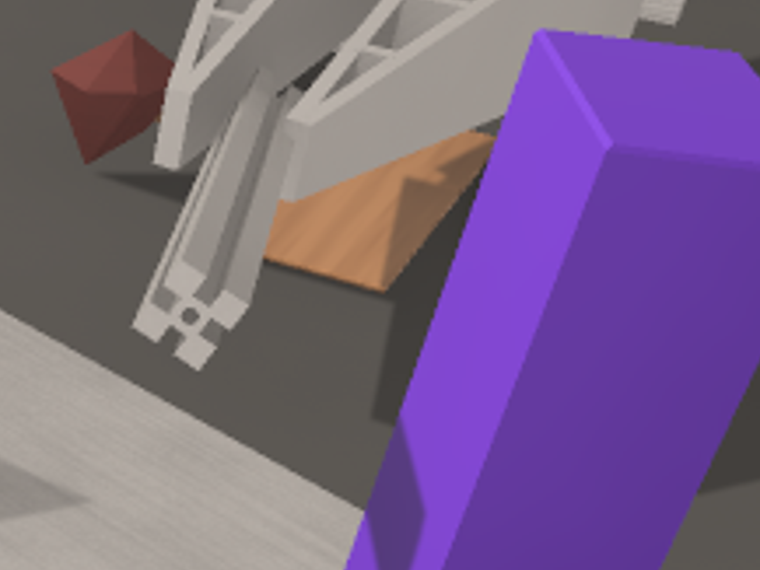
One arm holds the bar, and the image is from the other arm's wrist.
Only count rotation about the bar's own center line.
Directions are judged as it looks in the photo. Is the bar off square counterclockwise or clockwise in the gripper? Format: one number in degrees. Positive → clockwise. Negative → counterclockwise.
21
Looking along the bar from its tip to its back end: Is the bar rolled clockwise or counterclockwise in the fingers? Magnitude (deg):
Clockwise, 21 degrees
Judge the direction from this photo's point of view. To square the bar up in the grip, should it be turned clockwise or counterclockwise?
Counterclockwise
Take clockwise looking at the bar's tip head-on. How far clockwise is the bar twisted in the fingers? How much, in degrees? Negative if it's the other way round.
21
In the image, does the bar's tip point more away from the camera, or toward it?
Toward
